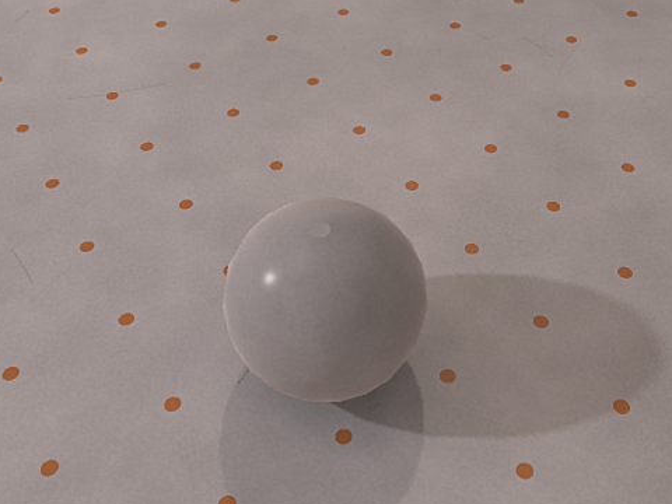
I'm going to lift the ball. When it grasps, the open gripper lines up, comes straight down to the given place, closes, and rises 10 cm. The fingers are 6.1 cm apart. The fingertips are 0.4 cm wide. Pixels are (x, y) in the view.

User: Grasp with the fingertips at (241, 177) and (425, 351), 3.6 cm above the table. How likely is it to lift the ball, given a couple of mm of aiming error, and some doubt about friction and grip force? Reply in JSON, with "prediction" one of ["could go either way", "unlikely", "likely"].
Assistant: {"prediction": "unlikely"}
